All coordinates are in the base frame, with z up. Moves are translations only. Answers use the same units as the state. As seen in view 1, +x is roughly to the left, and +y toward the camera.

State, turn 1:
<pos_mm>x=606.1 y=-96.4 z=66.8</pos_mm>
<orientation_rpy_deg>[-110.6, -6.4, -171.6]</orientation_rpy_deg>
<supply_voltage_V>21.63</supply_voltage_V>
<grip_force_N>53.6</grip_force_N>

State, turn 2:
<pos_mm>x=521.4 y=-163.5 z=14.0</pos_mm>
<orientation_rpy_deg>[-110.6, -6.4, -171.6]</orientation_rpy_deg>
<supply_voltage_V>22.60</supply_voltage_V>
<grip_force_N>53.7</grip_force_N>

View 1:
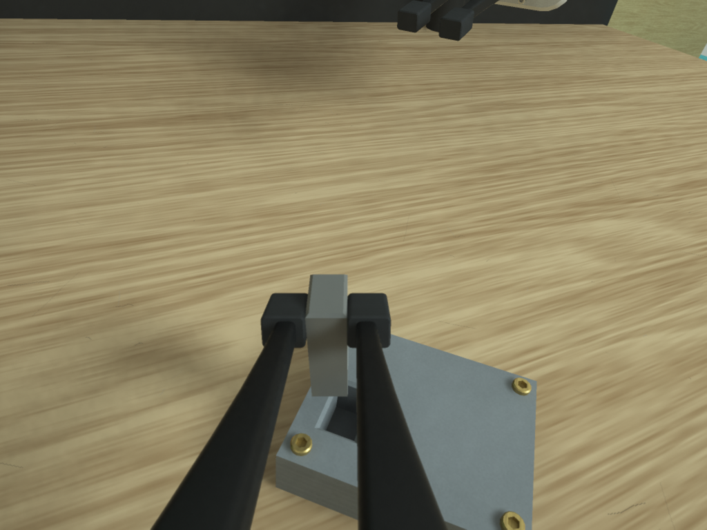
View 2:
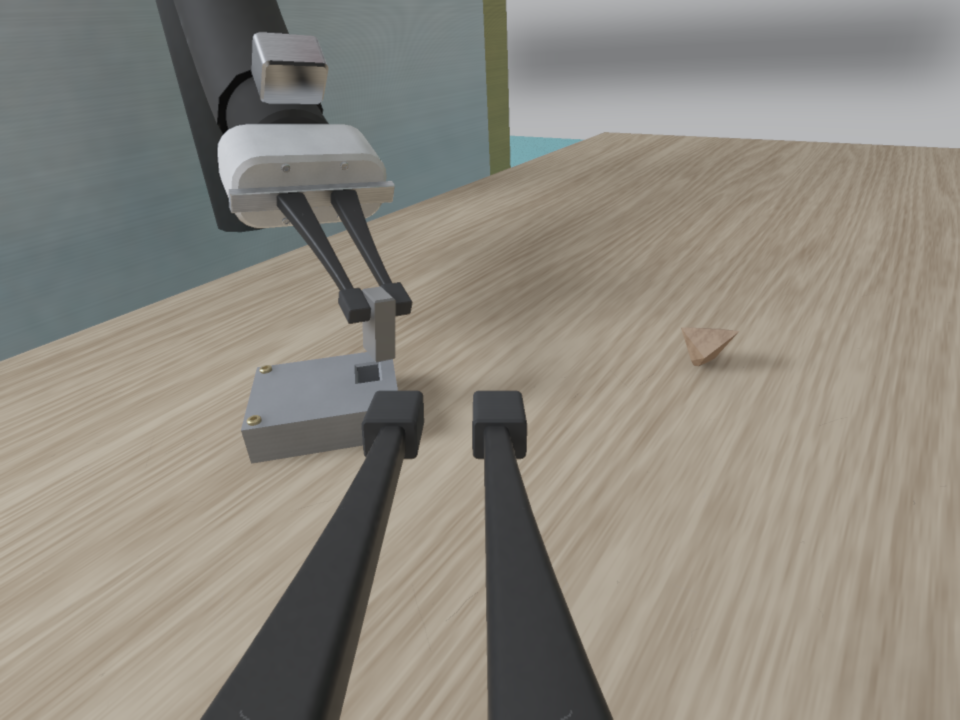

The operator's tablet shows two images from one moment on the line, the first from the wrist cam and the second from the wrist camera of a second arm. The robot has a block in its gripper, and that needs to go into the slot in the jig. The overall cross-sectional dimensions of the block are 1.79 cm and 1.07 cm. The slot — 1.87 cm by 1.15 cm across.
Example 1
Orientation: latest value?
[-110.6, -6.4, -171.6]
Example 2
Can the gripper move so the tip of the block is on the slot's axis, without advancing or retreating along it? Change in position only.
x=-6.7 y=3.4 z=0.0
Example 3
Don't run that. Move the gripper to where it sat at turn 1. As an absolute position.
x=606.1 y=-96.4 z=66.8
